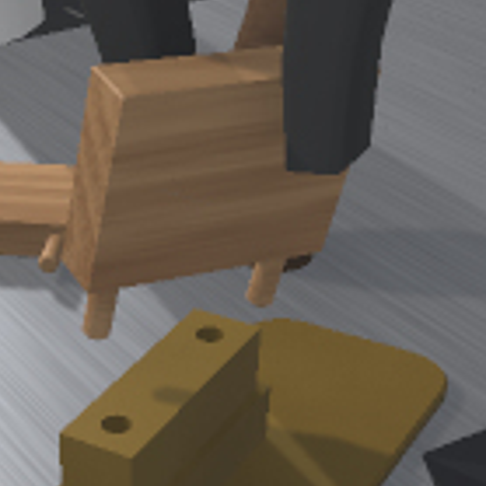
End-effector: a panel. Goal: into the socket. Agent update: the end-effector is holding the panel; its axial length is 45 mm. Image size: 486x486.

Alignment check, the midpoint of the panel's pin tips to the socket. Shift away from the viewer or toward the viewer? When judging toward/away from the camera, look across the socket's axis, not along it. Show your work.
Leading end at (179, 316), socket at (165, 377)
Gap along the axis ≈ 8.4 mm
Pushed straight in, it lands at (178, 358)
Its miss has a component of 18.5 px away from the viewer
Scale that way ≈ 3.12 px/mm
Offset = 18.5 / 3.12 = 5.9 mm
Answer: Toward
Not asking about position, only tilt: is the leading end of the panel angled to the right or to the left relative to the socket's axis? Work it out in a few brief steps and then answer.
Leading end at (179, 316)
30 mm back along its center line: (218, 160)
If it were straight, that would be at (185, 148)
The difference has a component of 33.1 px to the right
At about 6.47 px/mm, that's 33.1 / 6.47 = 5.1 mm
Its tail end leans asin(5.1 / 30) = 10° that way, so its leading end points to the left
Answer: Left
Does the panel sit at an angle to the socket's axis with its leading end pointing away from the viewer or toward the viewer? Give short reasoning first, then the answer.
If it were straight, the panel would be seen about 60° from end-on
It's seen about 55° from end-on
Its tail end leans 60 - 55 = 5° toward the viewer, so its leading end points away from the viewer
Answer: Away
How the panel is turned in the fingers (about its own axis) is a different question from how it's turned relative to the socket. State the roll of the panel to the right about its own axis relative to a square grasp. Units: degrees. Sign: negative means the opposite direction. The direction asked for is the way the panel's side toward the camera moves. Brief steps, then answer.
Across its leading end, its midline runs from (83, 335) to (269, 299)
Square in the fingers, that would run from (123, 368) to (229, 270)
So it's rolled about 31° to the left
Answer: -31
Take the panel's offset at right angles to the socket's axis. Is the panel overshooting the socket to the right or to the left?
right
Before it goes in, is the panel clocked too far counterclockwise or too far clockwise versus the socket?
clockwise
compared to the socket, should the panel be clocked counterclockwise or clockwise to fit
counterclockwise
